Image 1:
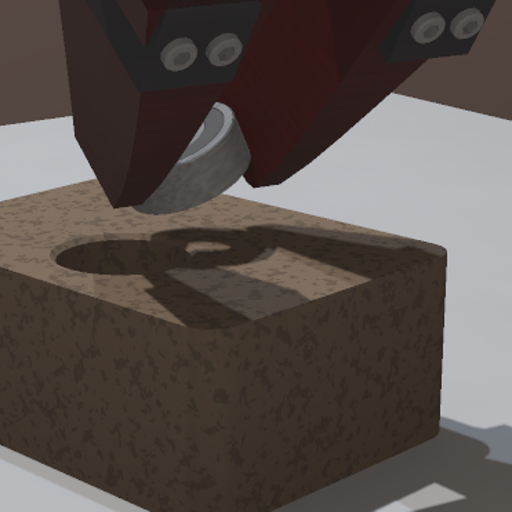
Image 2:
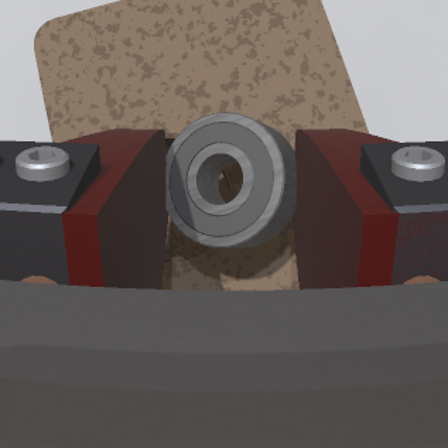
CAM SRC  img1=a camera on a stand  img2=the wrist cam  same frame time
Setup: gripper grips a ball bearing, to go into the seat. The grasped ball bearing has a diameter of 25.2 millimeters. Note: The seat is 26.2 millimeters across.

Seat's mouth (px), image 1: (123, 253)
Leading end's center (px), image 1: (189, 176)
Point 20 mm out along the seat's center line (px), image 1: (122, 151)
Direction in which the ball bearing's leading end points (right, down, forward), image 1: [0.39, 0.79, 0.46]
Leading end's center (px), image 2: (240, 183)
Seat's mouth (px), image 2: (169, 196)
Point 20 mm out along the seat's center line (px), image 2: (159, 183)
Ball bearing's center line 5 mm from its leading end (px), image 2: (229, 181)
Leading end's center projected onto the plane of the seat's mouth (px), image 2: (239, 192)
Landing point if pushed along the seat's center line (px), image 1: (189, 240)
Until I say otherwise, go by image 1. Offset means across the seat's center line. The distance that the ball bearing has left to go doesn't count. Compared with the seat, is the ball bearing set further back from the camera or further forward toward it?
Further back
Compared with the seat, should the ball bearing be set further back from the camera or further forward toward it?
Further forward
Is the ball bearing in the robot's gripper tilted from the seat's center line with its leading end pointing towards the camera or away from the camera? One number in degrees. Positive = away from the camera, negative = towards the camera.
14.5
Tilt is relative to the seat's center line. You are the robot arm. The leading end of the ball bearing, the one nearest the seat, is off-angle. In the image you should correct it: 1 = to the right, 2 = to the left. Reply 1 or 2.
2
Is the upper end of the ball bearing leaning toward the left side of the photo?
Yes
